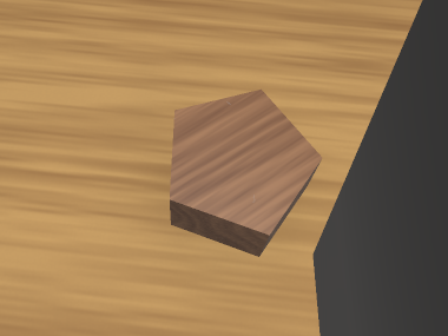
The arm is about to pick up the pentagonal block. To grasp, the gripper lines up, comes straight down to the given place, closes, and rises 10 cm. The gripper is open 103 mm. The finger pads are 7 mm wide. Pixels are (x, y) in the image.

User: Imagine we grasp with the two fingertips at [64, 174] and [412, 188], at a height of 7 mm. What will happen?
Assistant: It's held firmly, and lifts cleanly.
